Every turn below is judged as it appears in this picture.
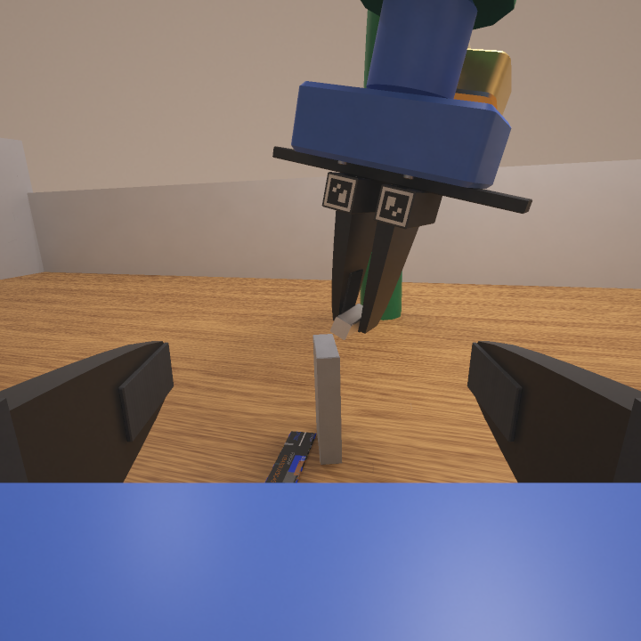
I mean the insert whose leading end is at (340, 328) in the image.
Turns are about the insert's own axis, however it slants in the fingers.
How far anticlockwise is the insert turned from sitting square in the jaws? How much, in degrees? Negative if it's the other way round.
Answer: -12
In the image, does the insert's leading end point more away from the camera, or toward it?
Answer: toward
